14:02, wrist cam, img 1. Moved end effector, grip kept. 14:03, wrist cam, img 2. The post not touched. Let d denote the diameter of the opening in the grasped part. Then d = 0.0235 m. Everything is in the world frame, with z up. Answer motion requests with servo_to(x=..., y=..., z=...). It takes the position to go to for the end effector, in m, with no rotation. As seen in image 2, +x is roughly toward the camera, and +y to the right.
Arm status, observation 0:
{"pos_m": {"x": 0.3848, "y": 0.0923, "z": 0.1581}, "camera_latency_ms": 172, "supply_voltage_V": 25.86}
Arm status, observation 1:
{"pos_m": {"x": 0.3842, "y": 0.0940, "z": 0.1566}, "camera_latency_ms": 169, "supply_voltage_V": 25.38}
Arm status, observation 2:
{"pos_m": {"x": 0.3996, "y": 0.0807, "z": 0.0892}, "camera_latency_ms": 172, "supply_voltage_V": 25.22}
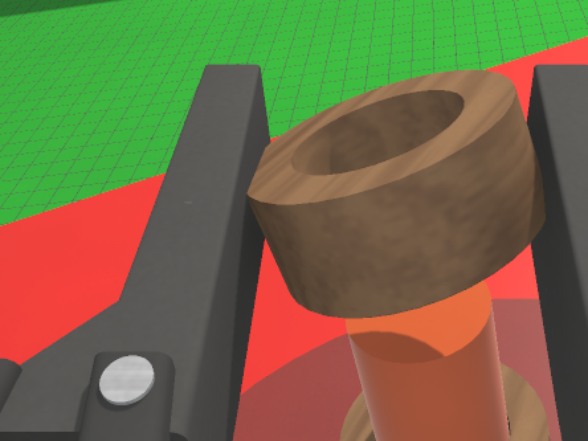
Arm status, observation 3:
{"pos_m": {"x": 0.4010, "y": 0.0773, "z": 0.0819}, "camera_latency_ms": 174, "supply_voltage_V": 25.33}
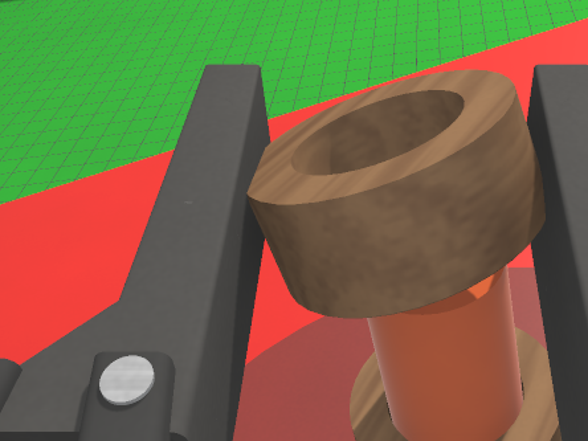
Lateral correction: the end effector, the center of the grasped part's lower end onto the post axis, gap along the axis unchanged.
servo_to(x=0.3913, y=0.0791, z=0.0819)
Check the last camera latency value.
174 ms
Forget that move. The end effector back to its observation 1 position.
servo_to(x=0.3842, y=0.0940, z=0.1566)
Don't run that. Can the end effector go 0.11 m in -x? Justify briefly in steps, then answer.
Now at {"x": 0.4010, "y": 0.0773, "z": 0.0819}
Move by {"x": -0.1100, "y": 0.0000, "z": 0.0000}
x: 0.4010 - 0.1100 = 0.2910
y: 0.0773 + 0.0000 = 0.0773
z: 0.0819 + 0.0000 = 0.0819
Answer: servo_to(x=0.2910, y=0.0773, z=0.0819)
